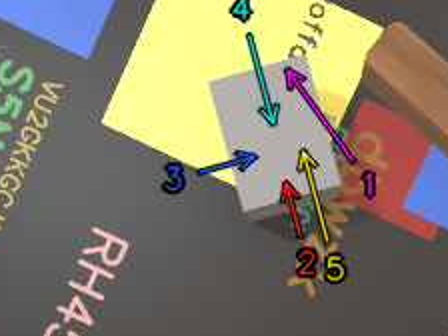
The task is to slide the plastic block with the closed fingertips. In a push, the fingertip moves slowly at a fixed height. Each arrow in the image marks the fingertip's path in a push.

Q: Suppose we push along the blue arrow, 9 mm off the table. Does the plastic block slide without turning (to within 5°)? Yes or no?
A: Yes
